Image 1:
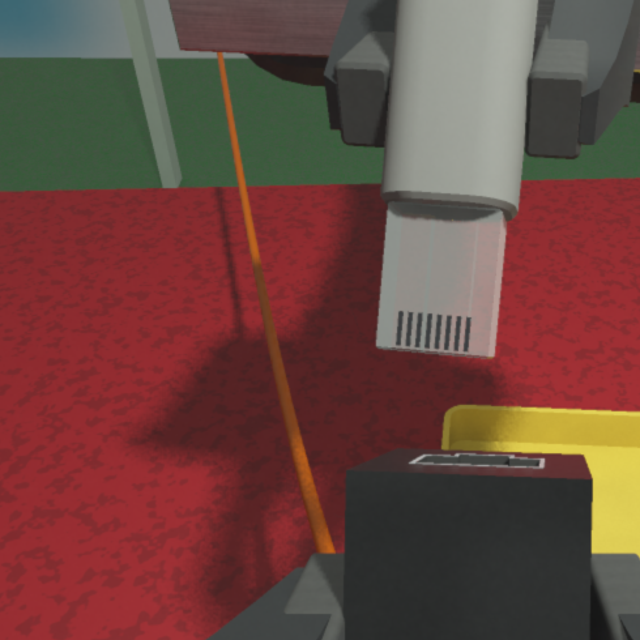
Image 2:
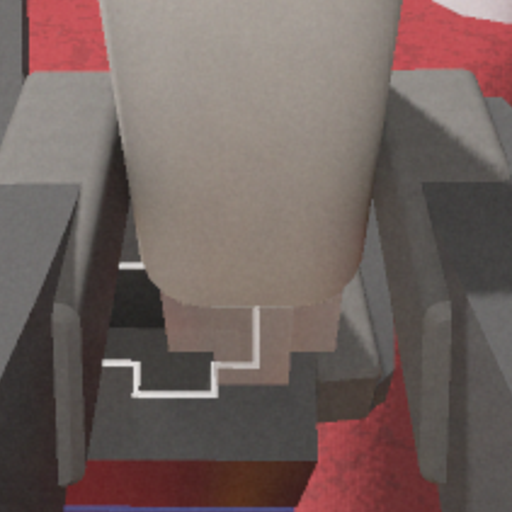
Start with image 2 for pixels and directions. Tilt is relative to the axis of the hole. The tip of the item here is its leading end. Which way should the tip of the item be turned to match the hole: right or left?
Left

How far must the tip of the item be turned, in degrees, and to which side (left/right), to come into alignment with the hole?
4 degrees, left

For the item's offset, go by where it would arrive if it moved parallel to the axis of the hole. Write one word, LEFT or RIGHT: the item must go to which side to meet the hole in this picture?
LEFT

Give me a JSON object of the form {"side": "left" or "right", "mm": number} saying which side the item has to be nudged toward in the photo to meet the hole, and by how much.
{"side": "left", "mm": 5}

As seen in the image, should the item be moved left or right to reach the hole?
Left

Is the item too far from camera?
No

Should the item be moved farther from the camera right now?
Yes
